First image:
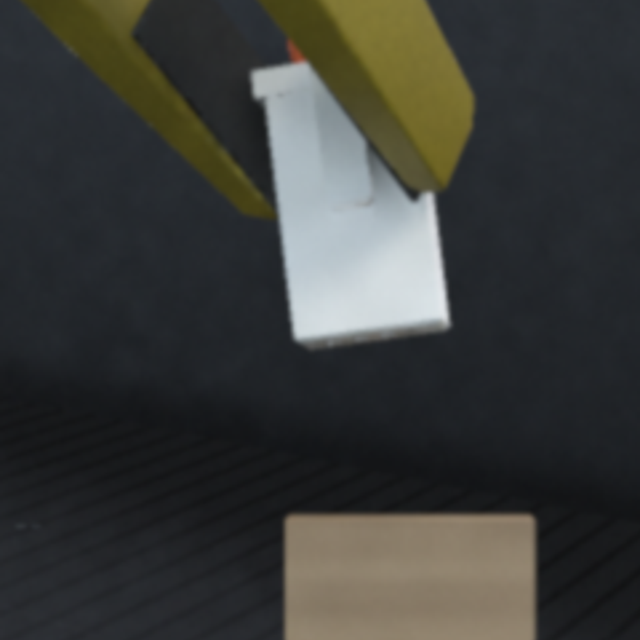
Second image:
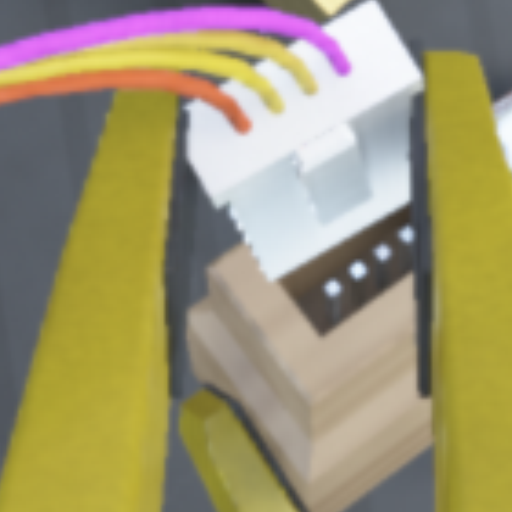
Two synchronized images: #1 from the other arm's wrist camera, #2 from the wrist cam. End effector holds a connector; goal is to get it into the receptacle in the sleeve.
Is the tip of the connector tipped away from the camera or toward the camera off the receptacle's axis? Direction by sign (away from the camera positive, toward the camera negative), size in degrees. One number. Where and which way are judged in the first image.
0
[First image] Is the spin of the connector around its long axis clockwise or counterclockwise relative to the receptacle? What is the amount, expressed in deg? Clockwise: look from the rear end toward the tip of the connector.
Clockwise, 7°
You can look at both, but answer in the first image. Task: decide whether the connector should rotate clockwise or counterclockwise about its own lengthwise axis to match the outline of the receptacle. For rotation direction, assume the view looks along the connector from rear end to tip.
Counterclockwise
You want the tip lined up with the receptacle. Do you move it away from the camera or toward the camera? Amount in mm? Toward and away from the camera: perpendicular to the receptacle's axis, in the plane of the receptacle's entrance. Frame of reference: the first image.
Toward, 0.1 mm
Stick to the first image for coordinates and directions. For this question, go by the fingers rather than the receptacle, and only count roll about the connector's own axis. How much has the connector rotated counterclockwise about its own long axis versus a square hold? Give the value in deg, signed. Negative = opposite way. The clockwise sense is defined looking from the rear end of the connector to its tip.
29
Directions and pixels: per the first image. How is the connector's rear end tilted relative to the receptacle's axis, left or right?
Left
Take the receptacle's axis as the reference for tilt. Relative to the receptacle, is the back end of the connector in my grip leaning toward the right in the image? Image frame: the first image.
No
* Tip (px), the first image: (373, 336)
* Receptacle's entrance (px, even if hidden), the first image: (411, 519)
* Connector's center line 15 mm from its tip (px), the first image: (348, 137)
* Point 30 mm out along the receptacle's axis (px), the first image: (411, 117)
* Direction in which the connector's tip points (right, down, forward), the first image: [0.12, 0.99, -0.03]
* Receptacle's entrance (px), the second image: (370, 253)
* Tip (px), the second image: (333, 203)
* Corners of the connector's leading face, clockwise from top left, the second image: (233, 218), (394, 125), (432, 188), (270, 283)
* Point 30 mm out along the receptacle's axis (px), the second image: (374, 67)
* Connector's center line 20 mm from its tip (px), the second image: (294, 99)
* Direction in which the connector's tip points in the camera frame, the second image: [0.11, 0.40, 0.91]
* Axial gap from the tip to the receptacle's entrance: 13.6 mm
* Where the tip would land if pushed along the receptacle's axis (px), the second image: (334, 278)
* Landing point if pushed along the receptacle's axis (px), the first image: (373, 519)
